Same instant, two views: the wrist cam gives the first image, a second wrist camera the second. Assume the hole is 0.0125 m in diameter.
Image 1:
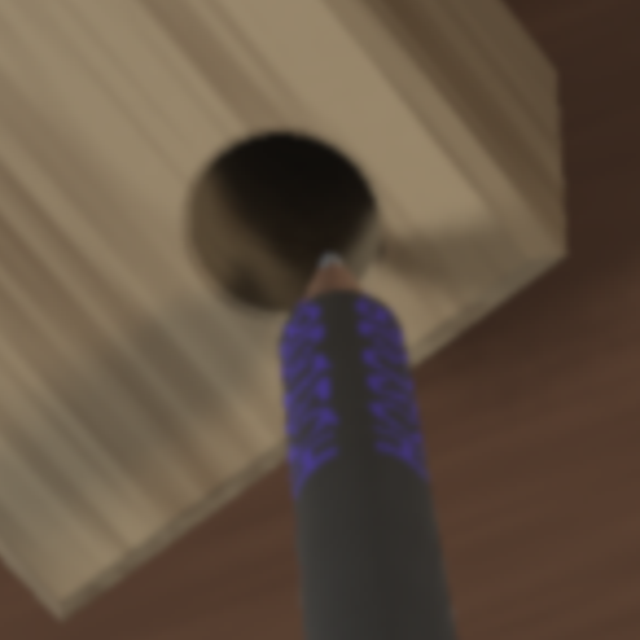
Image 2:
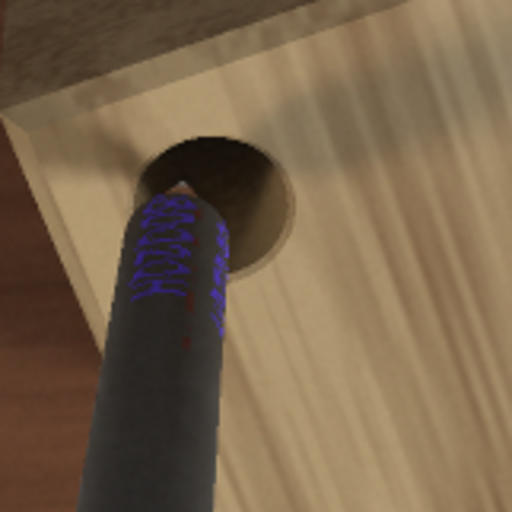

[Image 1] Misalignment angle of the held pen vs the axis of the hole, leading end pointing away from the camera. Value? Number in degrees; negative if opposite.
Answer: -4
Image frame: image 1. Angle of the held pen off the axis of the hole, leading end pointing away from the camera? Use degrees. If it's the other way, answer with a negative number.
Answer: -4
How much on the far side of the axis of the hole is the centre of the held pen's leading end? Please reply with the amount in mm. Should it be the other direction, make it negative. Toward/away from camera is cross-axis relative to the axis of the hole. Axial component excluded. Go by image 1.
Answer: +1
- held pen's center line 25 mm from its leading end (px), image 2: (169, 301)
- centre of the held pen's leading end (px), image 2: (182, 186)
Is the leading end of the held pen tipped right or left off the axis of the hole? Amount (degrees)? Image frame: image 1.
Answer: 7 degrees left
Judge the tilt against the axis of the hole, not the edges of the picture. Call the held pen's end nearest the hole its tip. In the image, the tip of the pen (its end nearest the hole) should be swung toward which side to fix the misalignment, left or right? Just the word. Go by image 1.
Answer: right
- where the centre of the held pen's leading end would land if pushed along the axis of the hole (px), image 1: (331, 253)
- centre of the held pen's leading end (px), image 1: (330, 259)
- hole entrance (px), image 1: (284, 226)
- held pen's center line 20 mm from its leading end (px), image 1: (349, 398)
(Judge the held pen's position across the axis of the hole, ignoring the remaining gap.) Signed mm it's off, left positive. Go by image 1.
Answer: -3 mm
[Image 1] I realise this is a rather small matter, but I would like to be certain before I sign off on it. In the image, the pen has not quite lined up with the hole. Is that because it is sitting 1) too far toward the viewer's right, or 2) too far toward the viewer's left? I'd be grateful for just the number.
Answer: 1
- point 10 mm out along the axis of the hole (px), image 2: (216, 267)
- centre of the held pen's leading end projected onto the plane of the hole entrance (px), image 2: (182, 180)
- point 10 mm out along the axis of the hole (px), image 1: (273, 277)
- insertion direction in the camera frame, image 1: [0.00, -0.44, 0.90]
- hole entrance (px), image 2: (210, 210)
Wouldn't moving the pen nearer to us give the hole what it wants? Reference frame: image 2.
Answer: No
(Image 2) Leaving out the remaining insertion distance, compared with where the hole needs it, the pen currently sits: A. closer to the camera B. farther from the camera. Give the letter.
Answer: A
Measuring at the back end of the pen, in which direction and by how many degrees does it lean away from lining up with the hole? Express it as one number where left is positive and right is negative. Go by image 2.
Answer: +3°
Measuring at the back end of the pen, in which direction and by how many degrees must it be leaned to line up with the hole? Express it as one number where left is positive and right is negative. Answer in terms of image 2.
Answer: -3°
